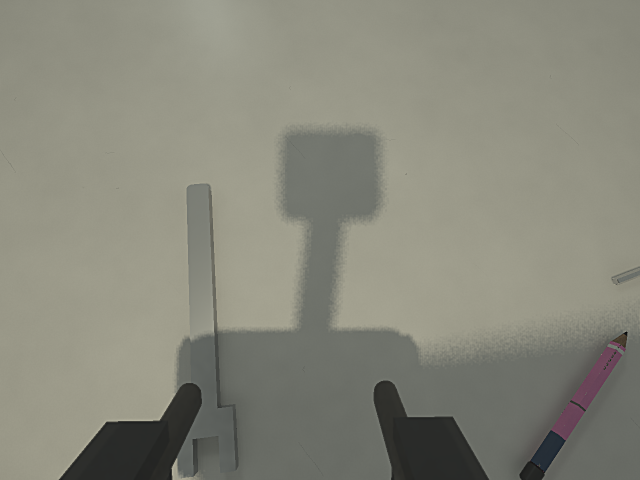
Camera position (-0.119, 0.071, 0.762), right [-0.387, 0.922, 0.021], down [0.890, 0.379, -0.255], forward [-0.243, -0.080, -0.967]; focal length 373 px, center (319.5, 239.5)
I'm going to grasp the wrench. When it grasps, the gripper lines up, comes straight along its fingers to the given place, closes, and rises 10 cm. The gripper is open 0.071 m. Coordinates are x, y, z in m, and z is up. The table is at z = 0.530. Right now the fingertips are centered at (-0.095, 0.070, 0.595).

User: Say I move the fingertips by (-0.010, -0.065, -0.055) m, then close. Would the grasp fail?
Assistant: Yes.

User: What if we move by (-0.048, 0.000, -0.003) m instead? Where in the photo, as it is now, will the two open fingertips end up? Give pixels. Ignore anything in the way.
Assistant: (253, 290) and (409, 289)

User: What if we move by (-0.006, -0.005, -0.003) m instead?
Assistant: (200, 375) and (365, 373)

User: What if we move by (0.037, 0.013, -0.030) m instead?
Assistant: (208, 477) and (360, 474)

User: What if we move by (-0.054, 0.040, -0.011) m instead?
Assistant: (338, 314) and (488, 313)
